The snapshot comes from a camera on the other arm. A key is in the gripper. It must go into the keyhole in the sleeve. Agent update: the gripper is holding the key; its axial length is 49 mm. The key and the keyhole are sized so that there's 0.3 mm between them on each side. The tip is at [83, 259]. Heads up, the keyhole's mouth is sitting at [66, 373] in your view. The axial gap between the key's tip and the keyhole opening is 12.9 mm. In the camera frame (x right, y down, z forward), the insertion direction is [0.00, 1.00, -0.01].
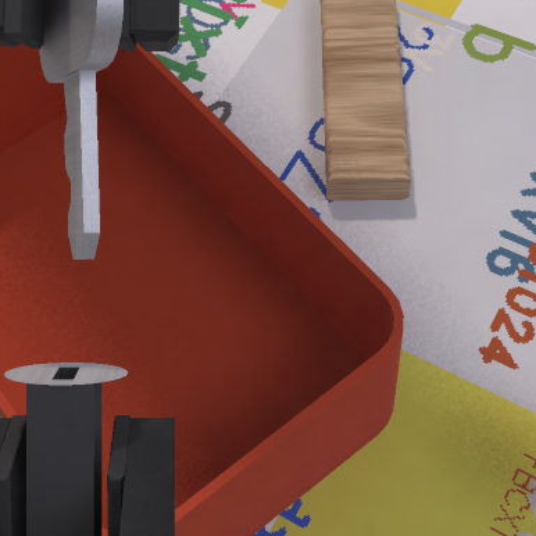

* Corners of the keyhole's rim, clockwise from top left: [59, 366], [80, 366], [73, 380], [51, 380]
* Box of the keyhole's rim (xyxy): [51, 366, 80, 380]
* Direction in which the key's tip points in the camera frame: [0.03, 1.00, -0.05]
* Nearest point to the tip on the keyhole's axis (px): [66, 259]
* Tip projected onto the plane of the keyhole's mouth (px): [83, 372]
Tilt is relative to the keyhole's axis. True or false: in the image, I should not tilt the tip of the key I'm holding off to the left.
False
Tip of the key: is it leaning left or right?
Right.
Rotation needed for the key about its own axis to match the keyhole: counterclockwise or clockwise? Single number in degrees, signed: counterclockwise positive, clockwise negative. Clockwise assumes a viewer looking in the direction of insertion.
-20
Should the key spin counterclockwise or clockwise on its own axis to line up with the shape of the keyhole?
Clockwise
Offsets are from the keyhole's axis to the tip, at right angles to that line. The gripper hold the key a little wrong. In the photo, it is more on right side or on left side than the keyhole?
Right side
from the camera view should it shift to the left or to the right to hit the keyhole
to the left
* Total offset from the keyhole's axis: 2.0 mm
